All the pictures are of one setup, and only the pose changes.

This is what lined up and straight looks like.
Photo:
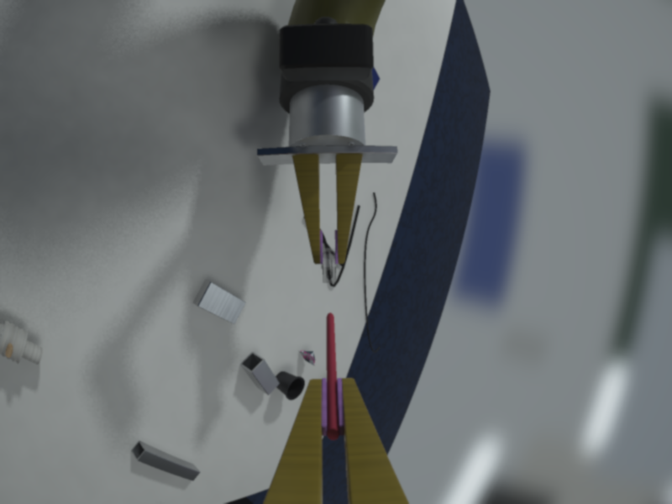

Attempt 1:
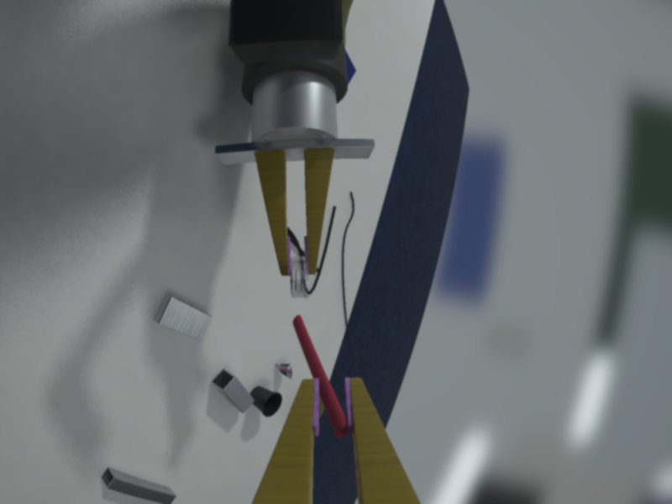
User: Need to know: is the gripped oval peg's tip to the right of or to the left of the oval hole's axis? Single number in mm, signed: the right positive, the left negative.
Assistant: -0.3
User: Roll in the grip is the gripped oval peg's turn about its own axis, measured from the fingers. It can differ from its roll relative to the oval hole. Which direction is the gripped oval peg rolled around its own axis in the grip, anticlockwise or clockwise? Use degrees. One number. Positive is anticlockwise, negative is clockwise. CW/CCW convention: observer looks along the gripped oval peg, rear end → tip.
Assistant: -26
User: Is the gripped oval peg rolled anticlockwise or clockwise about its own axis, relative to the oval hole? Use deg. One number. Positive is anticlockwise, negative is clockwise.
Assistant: -26
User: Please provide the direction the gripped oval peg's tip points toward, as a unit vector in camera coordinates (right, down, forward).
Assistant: [-0.31, -0.34, 0.89]

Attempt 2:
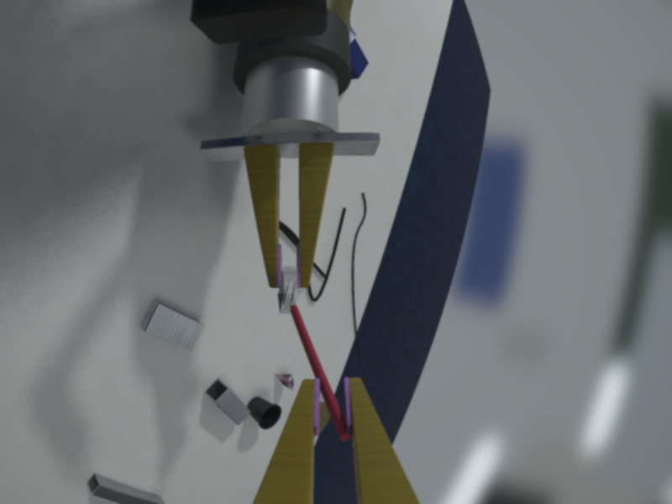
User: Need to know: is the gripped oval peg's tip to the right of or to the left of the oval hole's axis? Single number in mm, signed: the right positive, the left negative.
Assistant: 4.0
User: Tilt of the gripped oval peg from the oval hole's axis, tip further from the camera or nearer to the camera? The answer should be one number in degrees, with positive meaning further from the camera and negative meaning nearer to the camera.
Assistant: -4
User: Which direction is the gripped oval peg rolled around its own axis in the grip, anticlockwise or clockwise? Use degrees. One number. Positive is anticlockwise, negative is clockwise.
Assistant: -1
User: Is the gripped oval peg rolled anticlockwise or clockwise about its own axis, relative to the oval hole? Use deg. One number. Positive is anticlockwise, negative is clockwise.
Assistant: 0
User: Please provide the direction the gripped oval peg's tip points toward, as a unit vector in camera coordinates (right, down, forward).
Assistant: [-0.33, -0.46, 0.82]

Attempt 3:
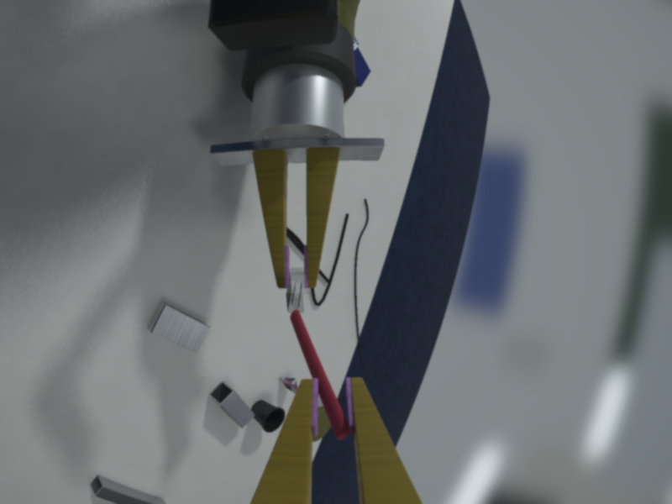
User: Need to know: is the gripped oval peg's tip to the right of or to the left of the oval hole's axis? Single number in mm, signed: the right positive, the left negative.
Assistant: 0.7
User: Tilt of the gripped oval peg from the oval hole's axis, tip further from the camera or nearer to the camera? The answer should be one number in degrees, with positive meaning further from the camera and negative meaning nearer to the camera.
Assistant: -2
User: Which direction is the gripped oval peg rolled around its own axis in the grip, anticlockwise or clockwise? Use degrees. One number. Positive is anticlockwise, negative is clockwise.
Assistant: -30
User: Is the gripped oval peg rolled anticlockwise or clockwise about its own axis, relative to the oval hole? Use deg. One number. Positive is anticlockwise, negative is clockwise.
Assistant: -30
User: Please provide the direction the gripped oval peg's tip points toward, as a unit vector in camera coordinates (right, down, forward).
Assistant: [-0.33, -0.41, 0.85]

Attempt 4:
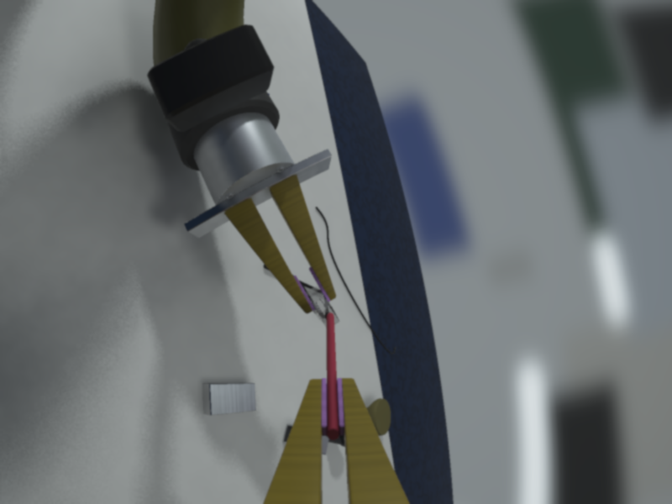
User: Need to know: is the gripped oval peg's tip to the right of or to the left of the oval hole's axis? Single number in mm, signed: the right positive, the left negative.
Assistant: -3.9
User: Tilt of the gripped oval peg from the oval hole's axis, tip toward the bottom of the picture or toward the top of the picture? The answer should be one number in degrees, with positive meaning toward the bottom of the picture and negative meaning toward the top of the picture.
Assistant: -7
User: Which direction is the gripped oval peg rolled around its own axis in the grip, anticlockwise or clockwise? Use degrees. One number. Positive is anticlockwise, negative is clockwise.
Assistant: -3
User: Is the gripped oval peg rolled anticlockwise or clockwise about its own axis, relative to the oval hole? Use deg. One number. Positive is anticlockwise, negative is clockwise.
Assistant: -26
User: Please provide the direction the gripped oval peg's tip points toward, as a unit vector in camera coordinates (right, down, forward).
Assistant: [-0.03, -0.35, 0.93]

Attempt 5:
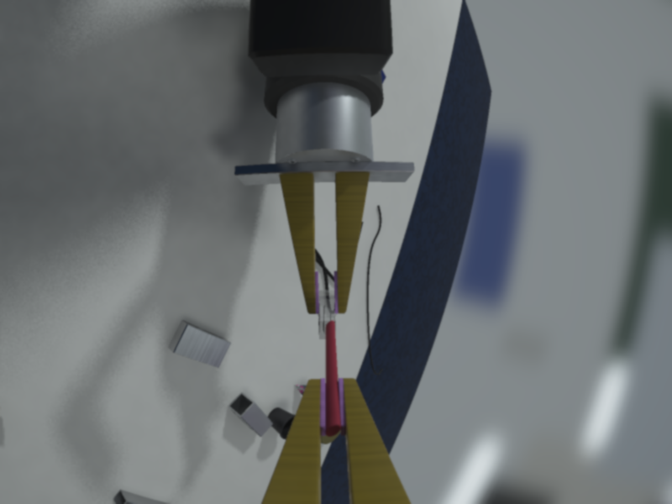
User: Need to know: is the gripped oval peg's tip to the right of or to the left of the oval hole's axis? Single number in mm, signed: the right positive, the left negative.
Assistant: 1.6
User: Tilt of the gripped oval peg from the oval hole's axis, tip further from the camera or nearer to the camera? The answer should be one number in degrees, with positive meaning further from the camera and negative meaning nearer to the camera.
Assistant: 5
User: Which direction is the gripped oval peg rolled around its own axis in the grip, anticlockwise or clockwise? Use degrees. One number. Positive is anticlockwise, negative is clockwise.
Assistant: -31
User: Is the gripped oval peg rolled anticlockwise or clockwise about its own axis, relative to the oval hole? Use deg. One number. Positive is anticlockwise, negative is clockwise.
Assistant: -31
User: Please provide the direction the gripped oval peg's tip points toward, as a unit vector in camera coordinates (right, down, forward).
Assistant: [-0.03, -0.27, 0.96]
